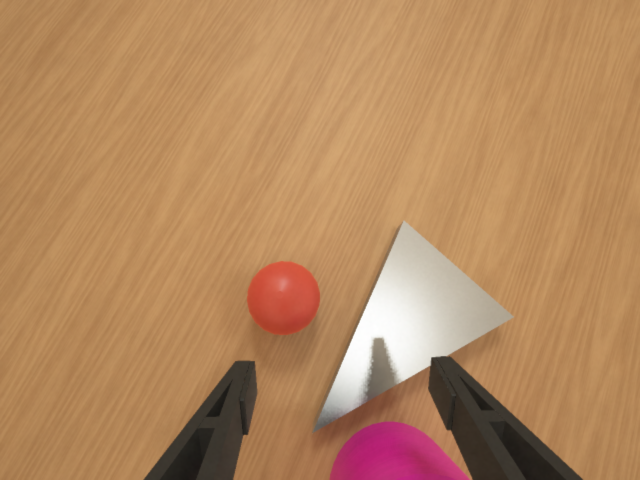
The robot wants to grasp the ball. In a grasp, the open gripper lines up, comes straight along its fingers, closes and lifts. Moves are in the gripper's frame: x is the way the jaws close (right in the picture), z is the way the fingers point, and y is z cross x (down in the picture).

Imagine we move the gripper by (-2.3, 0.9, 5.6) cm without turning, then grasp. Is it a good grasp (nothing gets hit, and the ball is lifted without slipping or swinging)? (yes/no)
yes

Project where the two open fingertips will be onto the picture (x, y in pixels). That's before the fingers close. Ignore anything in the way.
(228, 312) and (339, 310)

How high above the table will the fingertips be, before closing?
1.8 cm
